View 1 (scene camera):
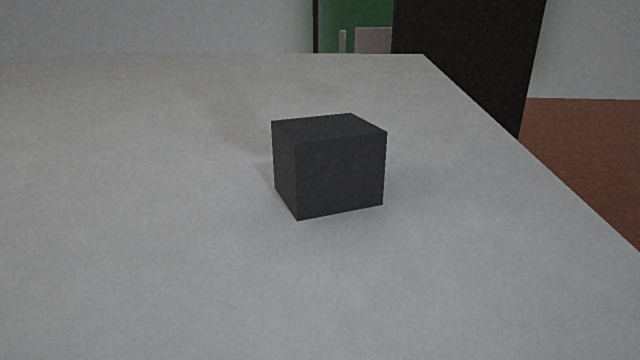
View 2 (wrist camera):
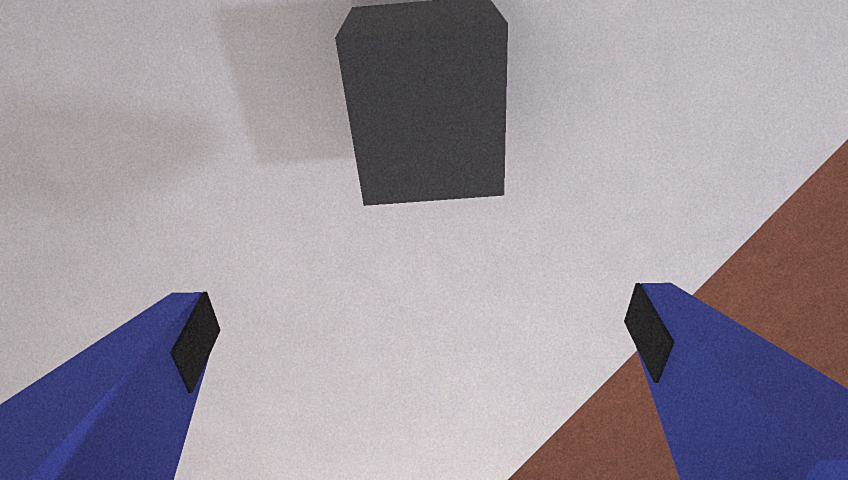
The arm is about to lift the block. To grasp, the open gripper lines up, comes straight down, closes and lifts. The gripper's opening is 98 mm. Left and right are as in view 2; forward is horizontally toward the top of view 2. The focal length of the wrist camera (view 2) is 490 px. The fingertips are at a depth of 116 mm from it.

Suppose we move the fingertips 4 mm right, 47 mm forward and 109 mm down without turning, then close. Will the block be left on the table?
No

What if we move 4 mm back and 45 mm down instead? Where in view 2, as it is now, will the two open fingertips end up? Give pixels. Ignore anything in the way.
[265, 221] and [575, 215]

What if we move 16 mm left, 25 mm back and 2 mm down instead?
[178, 373] and [543, 365]
